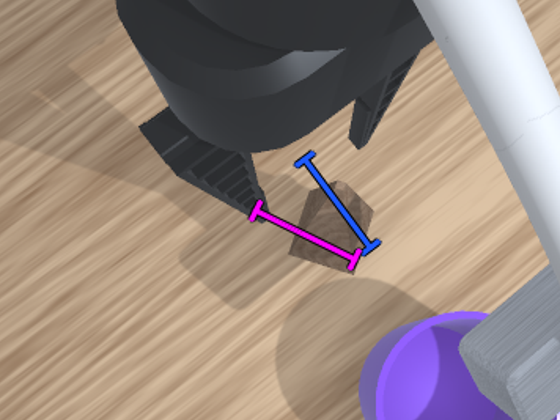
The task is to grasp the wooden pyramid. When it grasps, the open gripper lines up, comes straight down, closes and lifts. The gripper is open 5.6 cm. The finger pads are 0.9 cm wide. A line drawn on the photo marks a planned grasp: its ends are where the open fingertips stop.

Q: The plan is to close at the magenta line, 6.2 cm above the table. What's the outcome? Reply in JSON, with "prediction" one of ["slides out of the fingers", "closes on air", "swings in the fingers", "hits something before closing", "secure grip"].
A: {"prediction": "closes on air"}
